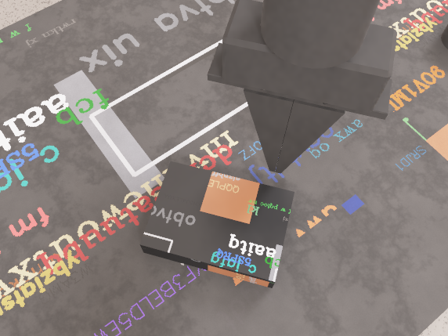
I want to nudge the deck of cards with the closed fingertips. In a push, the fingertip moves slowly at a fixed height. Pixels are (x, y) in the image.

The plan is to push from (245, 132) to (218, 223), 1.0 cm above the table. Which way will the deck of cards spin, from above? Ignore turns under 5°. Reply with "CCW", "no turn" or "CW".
no turn
